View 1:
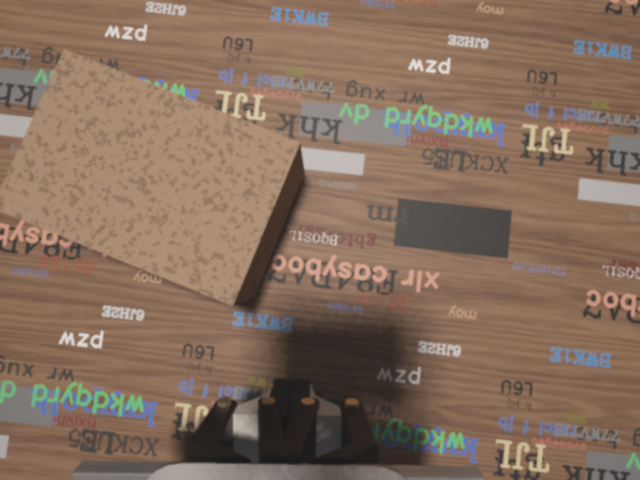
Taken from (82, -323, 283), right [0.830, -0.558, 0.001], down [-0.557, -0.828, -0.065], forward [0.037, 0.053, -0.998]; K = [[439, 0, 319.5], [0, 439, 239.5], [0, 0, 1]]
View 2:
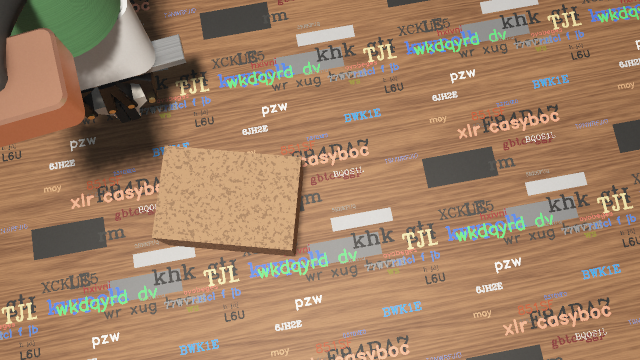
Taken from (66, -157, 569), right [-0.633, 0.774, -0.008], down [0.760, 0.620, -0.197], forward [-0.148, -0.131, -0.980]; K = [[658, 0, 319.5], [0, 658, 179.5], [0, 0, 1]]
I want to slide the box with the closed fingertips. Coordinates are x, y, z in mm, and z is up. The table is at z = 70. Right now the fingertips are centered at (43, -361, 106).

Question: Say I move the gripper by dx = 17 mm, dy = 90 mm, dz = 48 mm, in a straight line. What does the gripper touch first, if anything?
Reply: Nothing
